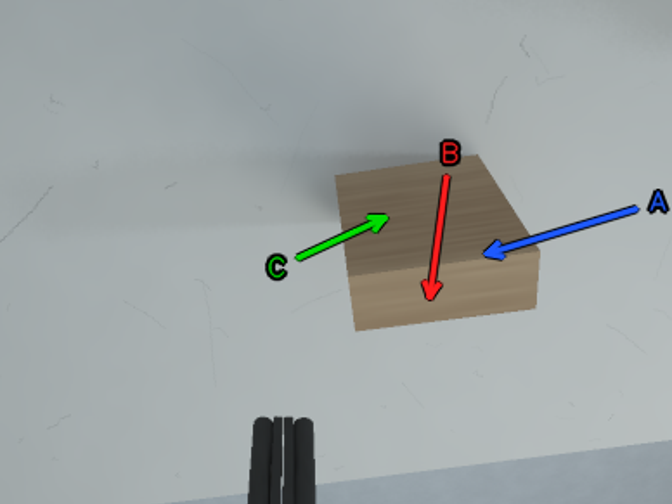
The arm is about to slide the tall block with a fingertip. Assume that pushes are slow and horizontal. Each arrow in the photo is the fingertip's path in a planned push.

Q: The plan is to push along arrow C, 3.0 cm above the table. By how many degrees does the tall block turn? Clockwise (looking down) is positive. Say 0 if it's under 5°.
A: 17
